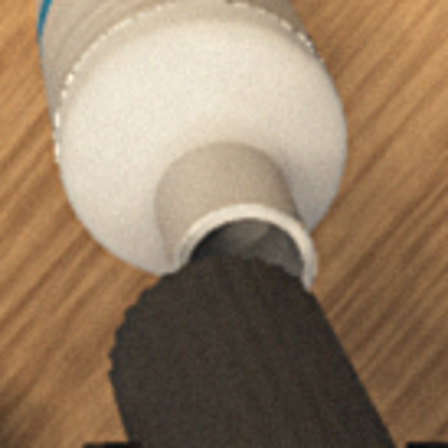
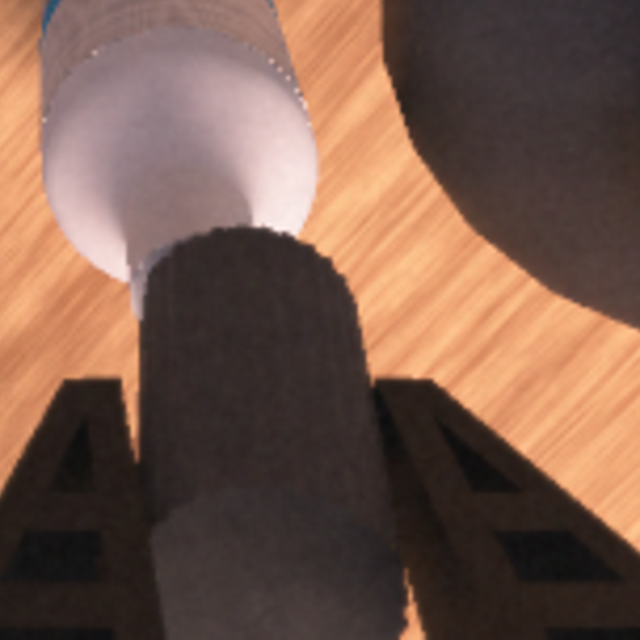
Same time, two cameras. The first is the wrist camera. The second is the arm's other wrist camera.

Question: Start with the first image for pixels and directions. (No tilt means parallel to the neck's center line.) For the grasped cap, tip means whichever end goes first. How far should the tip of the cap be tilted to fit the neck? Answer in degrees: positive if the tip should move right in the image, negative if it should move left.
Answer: +5°
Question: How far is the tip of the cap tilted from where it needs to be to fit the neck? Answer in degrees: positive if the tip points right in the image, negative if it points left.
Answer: -5°
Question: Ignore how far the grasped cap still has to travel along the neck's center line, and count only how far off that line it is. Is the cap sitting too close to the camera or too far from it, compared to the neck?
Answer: Too far
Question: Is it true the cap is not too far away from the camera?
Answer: No
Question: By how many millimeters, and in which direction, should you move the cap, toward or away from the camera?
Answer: 2 mm toward the camera
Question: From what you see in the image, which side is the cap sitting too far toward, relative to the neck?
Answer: The left
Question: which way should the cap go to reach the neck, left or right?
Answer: right
